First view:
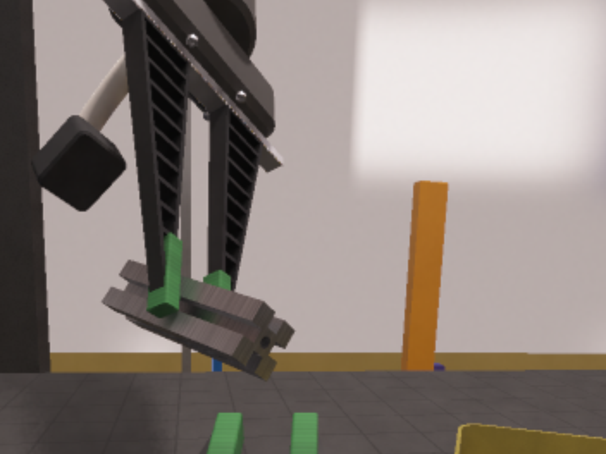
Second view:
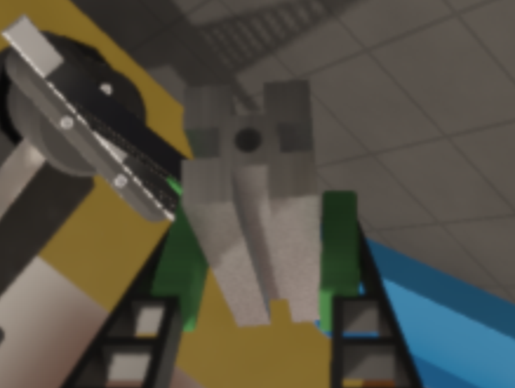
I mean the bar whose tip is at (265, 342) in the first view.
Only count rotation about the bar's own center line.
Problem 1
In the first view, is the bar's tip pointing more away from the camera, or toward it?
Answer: Toward

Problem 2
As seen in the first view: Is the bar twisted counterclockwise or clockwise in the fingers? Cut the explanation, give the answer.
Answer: Clockwise
